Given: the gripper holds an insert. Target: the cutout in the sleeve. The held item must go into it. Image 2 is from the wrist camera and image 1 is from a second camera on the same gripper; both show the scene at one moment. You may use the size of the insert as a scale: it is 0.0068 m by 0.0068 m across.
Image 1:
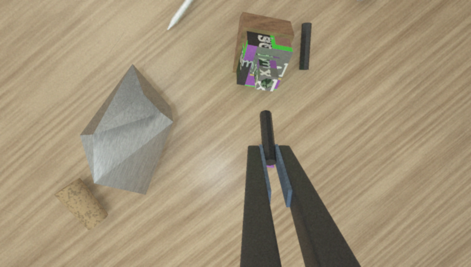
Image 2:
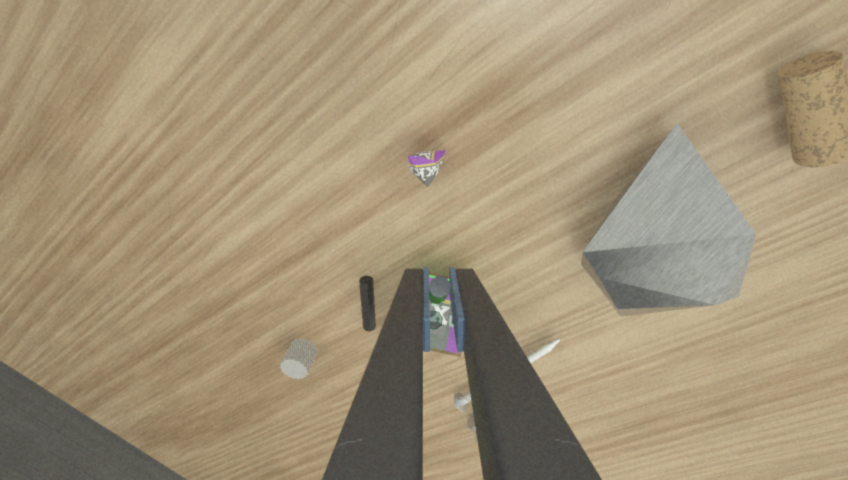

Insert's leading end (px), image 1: (265, 113)
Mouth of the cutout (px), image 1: (266, 83)
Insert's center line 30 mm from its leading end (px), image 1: (269, 156)
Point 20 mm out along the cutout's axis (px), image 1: (269, 107)
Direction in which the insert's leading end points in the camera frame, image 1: [0.00, -0.82, 0.57]
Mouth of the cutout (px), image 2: (433, 320)
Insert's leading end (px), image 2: (436, 295)
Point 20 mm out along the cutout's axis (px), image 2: (434, 320)
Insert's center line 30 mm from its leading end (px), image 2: (439, 287)
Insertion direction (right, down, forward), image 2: [0.01, 0.17, 0.99]
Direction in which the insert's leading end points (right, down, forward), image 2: [0.00, 0.20, 0.98]
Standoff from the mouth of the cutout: 16.4 mm
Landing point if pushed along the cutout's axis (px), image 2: (436, 296)
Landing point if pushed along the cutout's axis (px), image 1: (263, 94)
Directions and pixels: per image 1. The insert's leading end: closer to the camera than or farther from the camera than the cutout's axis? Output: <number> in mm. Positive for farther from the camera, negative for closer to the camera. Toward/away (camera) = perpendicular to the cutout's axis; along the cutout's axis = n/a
9.4
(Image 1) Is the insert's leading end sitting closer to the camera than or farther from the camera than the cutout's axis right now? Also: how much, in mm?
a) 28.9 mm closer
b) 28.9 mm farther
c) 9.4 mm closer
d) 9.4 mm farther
d
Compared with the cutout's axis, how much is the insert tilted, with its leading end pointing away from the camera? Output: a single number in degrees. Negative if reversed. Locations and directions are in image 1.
-2
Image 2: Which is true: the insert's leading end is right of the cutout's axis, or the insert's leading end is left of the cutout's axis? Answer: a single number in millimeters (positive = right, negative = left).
1.2
